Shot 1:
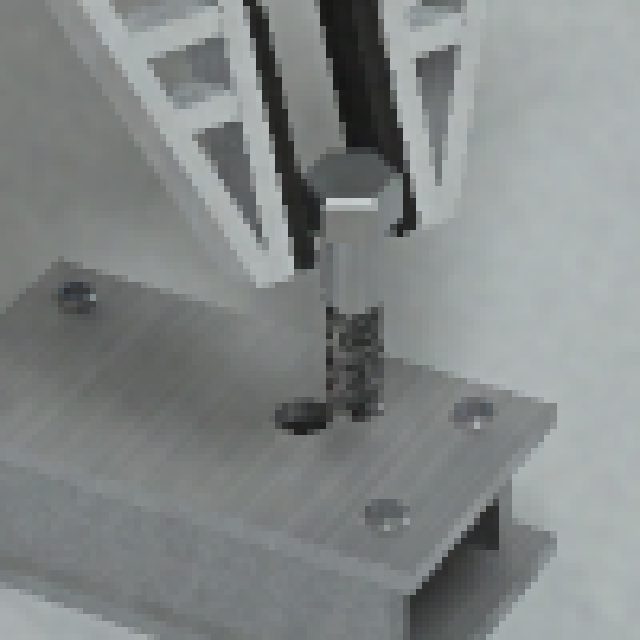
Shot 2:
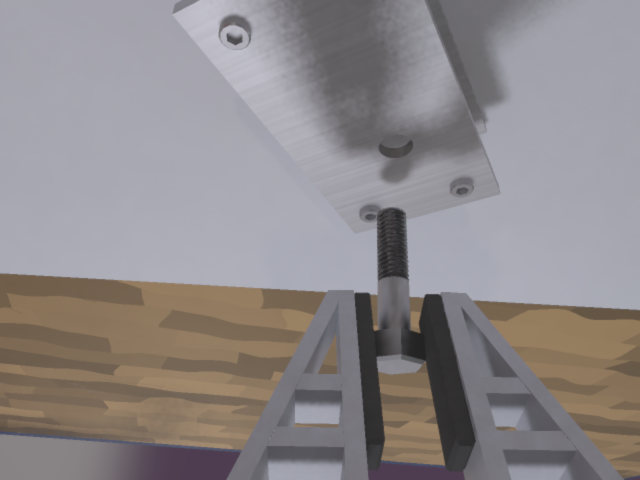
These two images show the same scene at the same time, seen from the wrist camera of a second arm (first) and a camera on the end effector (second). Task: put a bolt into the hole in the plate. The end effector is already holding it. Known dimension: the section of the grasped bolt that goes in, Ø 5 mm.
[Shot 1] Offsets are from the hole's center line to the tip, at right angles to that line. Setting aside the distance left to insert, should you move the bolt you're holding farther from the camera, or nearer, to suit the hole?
Farther
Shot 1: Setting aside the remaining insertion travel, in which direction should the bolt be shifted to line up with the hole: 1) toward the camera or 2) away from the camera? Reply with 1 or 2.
2
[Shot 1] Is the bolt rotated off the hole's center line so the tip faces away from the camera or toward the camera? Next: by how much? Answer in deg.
Away, 5°
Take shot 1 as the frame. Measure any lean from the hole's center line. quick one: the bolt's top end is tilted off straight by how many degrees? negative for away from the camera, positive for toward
+5°
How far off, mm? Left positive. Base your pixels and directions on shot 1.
-4.8 mm
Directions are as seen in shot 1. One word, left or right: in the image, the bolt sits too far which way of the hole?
right
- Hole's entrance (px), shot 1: (303,416)
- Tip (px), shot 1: (355,406)
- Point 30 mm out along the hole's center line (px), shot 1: (290,136)
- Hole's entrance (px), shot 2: (395,146)
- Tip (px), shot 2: (391,214)
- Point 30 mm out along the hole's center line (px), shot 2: (411,322)
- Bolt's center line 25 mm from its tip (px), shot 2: (395,363)
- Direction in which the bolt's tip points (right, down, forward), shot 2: [0.04, -0.87, 0.48]
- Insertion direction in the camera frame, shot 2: [0.01, -0.84, 0.54]
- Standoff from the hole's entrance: 0.0065 m
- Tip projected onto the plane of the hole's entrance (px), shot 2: (389,183)
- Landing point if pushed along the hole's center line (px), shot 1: (358,466)
